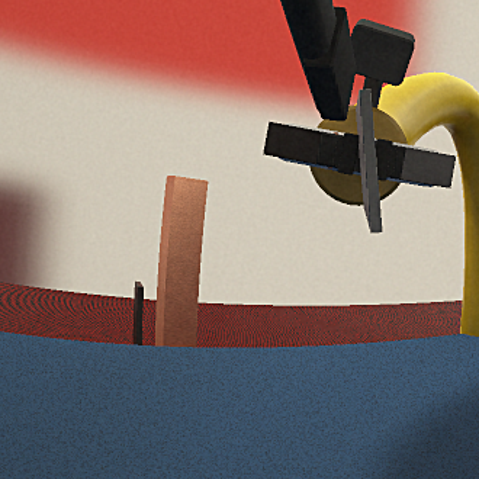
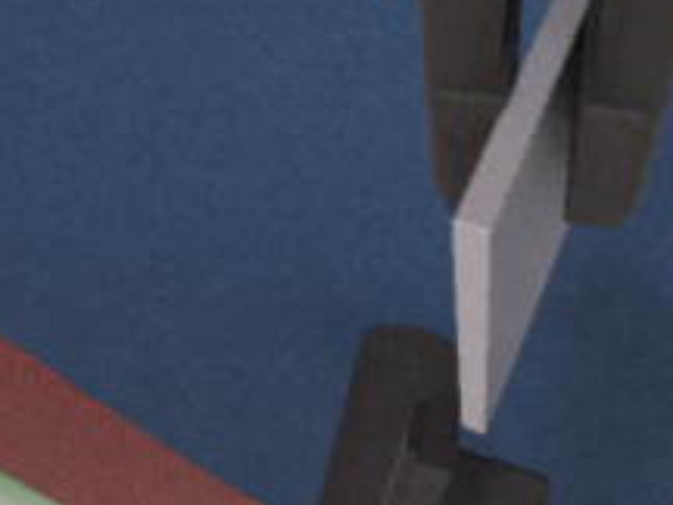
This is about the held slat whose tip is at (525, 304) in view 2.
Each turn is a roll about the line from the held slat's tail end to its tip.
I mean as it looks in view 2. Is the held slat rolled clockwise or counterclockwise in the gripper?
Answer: clockwise
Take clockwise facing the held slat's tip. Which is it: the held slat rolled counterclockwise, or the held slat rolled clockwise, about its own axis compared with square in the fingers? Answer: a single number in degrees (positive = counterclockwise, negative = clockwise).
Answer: 15
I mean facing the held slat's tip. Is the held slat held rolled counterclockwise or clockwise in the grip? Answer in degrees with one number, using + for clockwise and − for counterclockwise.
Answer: -15
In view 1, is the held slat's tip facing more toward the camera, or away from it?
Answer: toward
